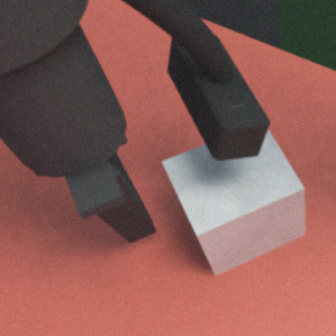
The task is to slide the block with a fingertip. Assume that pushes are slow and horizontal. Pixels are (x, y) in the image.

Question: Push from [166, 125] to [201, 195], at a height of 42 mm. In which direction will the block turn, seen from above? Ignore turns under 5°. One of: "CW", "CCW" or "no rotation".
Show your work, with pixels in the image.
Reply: In the image, it goes mostly down.
The center of mass is at [238, 200]. Projected to the push's height, it's at [235, 188].
The push's line passes left of the center of mass.
Pushing down, left of the center of mass, turns it counterclockwise.
Answer: CCW
